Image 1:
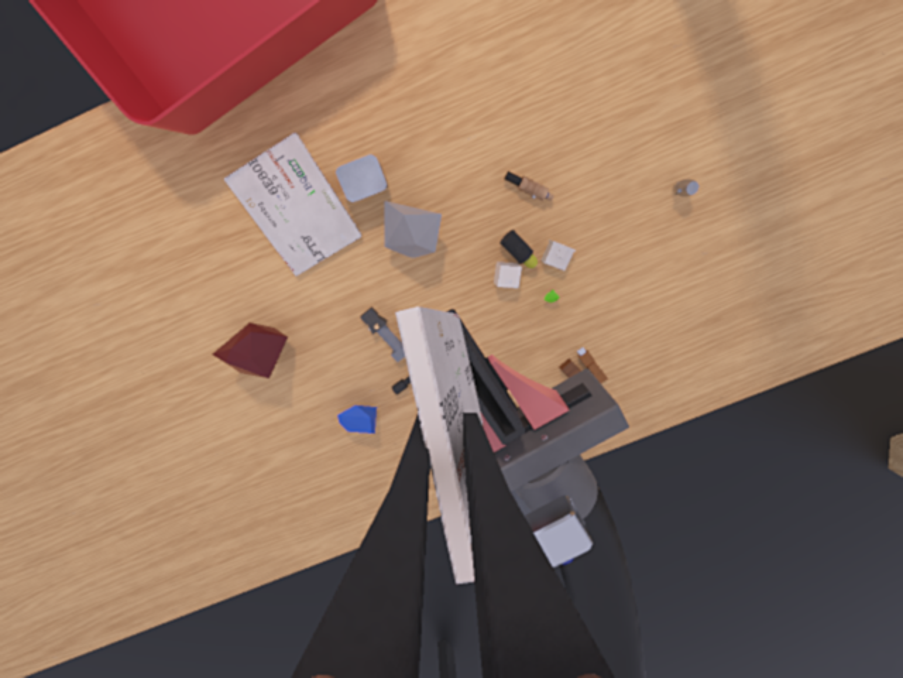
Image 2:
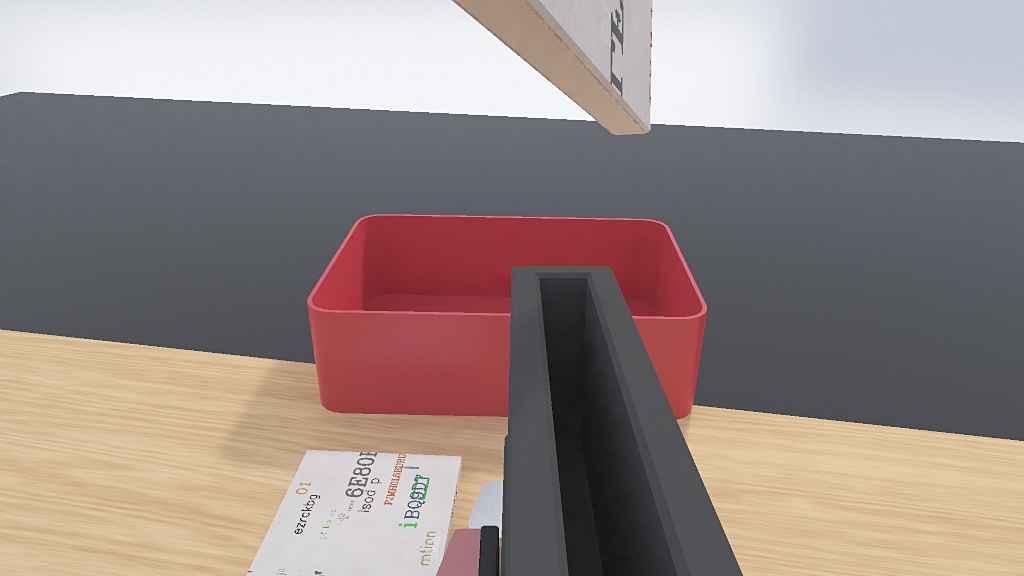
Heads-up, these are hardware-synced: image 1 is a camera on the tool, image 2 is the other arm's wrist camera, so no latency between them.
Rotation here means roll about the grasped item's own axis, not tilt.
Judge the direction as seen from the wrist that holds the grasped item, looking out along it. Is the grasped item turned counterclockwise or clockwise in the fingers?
counterclockwise
